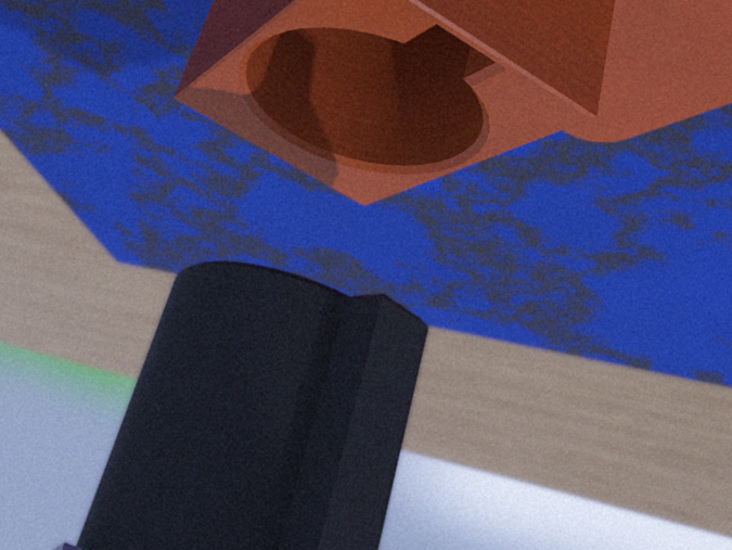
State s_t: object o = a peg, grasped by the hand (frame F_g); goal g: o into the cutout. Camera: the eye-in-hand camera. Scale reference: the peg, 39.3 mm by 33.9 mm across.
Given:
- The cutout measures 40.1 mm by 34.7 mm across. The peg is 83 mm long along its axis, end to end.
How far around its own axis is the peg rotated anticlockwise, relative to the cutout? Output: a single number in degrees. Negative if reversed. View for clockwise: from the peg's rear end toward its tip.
-11

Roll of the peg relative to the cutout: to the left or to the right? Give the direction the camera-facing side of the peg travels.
Right

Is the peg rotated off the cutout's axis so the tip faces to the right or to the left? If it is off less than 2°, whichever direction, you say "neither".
neither

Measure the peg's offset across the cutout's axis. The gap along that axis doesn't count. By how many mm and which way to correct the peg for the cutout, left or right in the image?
1 mm right

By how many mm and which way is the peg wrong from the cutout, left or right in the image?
1 mm left

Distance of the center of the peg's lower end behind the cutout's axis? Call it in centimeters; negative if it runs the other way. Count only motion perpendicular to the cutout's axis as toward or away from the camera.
1.3

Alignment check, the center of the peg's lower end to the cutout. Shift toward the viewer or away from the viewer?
Toward

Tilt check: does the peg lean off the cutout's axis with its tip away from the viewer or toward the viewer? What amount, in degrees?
0°

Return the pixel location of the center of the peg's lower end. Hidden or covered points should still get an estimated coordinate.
(288, 312)

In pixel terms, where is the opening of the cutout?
(358, 108)

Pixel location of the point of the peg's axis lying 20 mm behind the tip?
(246, 450)

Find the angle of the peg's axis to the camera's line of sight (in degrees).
72

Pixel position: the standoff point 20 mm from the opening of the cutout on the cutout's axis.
(321, 229)

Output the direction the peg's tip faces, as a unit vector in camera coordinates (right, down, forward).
[0.33, -0.83, 0.44]

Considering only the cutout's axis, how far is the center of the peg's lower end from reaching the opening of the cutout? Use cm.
2.8 cm
